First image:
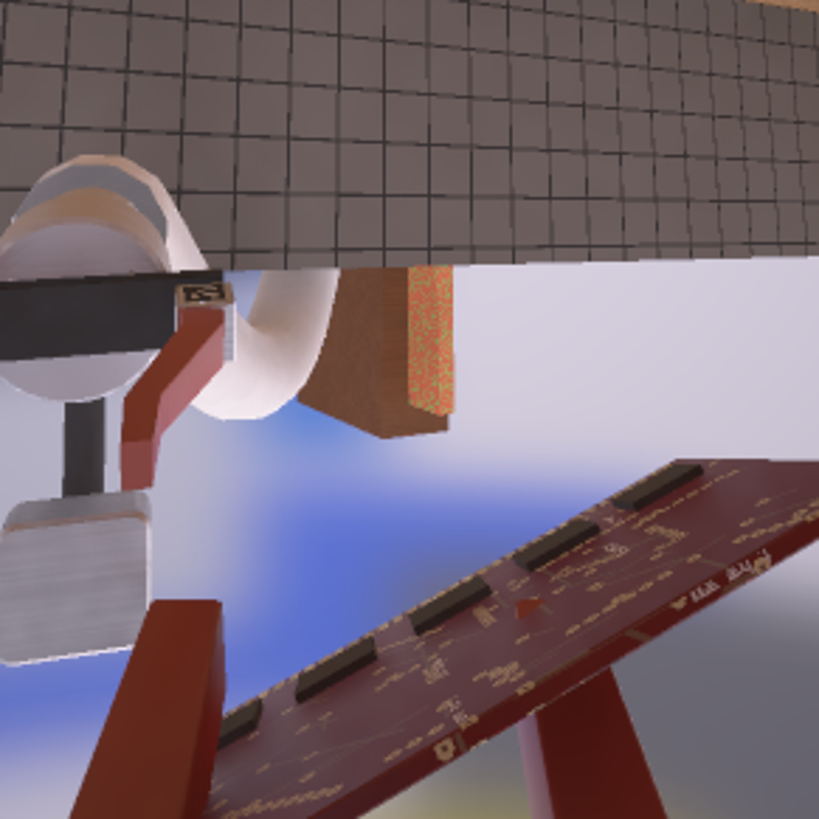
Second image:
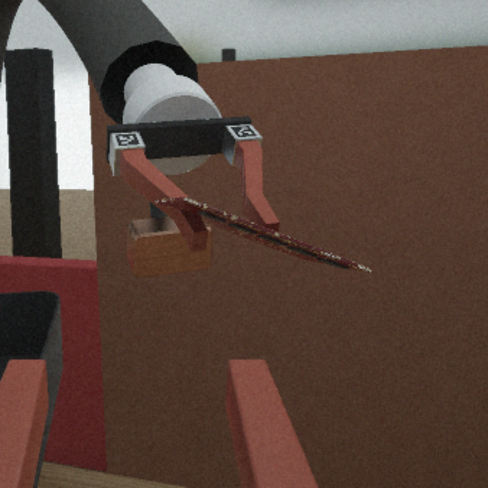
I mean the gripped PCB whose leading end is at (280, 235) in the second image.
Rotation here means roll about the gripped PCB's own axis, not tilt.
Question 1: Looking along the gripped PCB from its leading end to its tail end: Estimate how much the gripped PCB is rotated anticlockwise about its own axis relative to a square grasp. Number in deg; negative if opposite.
-25
